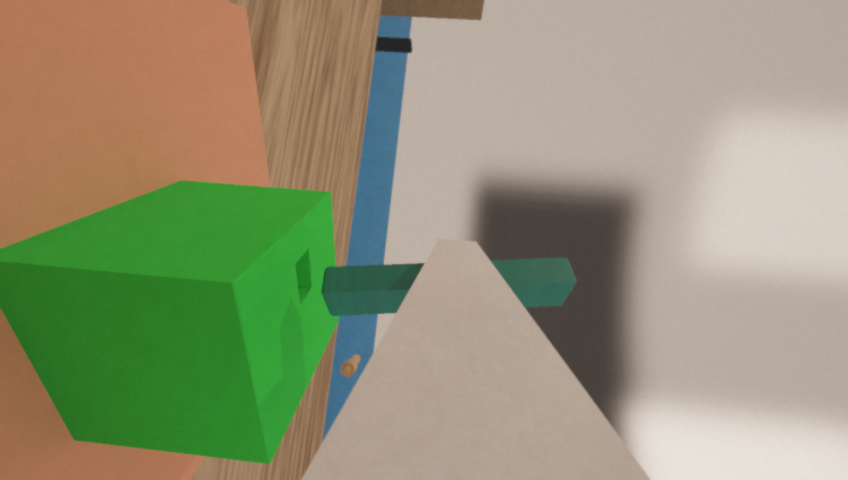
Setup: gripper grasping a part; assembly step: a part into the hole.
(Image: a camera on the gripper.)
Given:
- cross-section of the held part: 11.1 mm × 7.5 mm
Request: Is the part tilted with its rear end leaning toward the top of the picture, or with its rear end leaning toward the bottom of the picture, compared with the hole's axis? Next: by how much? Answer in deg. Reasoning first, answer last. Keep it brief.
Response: Leading end at (326, 292)
50 mm back along its center line: (523, 283)
If it were straight, that would be at (528, 310)
The difference has a component of 26.9 px toward the top of the picture
At about 4.04 px/mm, that's 26.9 / 4.04 = 6.7 mm
Its rear end leans asin(6.7 / 50) = 8° that way, so its leading end points toward the bottom of the picture
Final answer: up, 8°
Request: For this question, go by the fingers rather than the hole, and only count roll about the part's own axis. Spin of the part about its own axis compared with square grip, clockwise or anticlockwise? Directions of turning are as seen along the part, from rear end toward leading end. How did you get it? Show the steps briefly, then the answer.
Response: Across its leading end, its midline runs from (325, 303) to (328, 281)
Square in the fingers, that would run from (324, 299) to (329, 284)
So it's rolled about 21° anticlockwise
Final answer: anticlockwise
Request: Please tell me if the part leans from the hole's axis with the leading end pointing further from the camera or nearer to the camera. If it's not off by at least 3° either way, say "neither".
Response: nearer
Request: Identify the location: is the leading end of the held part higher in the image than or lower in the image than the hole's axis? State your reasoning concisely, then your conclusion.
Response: Leading end at (326, 292), hole at (304, 276)
Gap along the axis ≈ 9.1 mm
Pushed straight in, it lands at (291, 288)
Its miss has a component of 13.3 px toward the bottom of the picture
Scale that way ≈ 3.84 px/mm
Offset = 13.3 / 3.84 = 3.5 mm
Final answer: lower
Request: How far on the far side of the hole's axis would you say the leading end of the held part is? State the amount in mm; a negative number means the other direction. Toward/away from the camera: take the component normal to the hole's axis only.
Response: -7.6
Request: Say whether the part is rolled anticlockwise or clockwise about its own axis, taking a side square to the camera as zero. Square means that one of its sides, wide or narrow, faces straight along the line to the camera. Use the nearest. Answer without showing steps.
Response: clockwise
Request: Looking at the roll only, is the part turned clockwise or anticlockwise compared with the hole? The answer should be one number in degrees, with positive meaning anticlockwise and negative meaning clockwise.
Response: 25
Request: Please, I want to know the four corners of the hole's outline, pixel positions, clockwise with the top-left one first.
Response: (309, 248), (312, 287), (300, 305), (295, 264)
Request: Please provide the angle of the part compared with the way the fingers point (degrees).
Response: 97°
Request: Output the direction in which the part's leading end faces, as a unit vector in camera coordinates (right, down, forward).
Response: [-1.00, 0.04, -0.04]
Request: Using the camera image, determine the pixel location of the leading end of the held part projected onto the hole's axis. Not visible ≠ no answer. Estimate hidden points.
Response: (337, 279)
